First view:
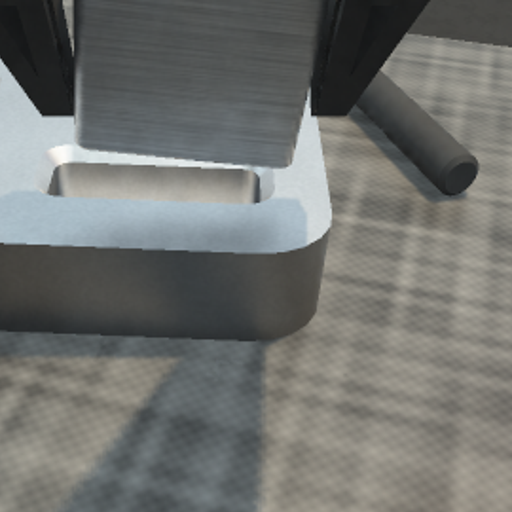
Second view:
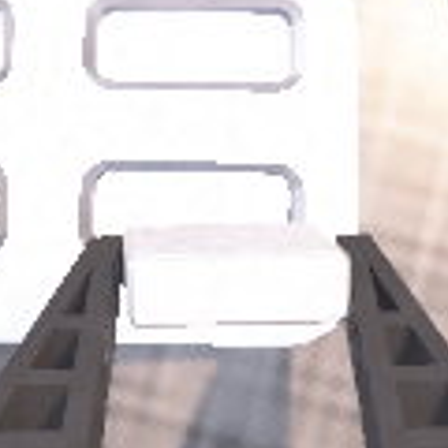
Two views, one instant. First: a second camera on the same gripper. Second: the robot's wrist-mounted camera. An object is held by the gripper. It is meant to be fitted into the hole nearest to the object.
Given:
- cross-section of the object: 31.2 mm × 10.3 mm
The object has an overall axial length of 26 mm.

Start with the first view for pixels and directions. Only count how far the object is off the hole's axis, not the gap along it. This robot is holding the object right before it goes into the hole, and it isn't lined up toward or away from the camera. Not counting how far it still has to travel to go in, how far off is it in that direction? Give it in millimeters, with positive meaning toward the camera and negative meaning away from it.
+6.8 mm
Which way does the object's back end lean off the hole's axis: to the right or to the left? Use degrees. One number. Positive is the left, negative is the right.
-4.4
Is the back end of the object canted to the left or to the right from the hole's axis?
Right
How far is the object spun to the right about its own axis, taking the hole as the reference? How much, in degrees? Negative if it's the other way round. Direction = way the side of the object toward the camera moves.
1.7
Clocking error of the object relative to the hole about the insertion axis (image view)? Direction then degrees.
CCW 1.7 deg
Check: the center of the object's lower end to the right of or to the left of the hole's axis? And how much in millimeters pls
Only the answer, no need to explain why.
4.4 mm right
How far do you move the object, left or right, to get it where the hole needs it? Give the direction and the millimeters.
4.4 mm left
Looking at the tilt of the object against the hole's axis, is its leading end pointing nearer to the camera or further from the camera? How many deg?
7.6° further
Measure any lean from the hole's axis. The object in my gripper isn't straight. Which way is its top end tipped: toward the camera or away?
Toward the camera.
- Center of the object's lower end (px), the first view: (184, 142)
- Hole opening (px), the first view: (155, 173)
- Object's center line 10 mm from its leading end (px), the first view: (191, 77)
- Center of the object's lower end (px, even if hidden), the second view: (220, 255)
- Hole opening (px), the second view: (192, 211)
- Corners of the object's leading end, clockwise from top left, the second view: (128, 230), (312, 226), (312, 279), (128, 283)
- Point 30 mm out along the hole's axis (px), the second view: (192, 216)
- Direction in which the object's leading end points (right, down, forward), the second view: [-0.08, -0.02, 1.00]
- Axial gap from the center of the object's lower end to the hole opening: 8.6 mm
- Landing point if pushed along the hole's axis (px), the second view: (219, 252)
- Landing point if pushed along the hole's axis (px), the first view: (183, 195)
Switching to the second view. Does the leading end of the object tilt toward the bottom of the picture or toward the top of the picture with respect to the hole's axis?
Up
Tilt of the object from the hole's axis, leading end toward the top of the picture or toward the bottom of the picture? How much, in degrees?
7.4° up
